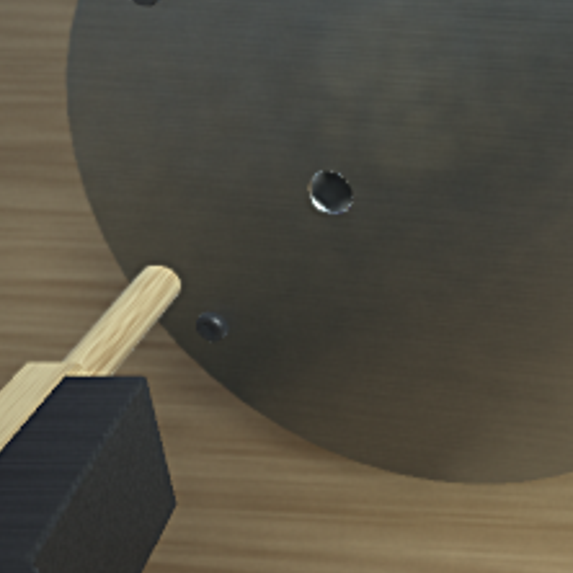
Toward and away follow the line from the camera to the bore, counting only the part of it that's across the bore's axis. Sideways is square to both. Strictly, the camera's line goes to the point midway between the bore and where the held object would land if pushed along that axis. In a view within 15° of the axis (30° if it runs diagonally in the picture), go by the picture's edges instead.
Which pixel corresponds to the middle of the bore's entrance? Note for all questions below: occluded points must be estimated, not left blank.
(330, 192)
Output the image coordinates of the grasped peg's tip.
(159, 283)
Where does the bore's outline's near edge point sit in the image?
(344, 180)
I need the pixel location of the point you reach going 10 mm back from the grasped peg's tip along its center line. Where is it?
(118, 331)
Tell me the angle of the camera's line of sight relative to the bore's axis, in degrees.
39.4
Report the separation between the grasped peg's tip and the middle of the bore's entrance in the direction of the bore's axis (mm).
25
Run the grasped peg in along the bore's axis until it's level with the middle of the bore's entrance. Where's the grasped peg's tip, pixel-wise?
(276, 188)
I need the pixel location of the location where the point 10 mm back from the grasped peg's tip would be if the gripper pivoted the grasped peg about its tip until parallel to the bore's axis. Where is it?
(102, 329)
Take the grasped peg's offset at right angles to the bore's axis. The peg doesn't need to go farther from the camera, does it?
No, it doesn't.
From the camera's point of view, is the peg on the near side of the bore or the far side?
The far side.
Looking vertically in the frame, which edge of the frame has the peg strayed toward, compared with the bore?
The top edge
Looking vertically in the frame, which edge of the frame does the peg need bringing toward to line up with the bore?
The bottom edge
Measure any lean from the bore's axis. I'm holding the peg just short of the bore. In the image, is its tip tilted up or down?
Up
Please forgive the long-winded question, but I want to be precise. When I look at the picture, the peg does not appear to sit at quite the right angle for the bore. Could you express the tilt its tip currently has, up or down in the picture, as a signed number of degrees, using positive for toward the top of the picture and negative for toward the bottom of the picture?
+7.3°
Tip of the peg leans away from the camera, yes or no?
Yes
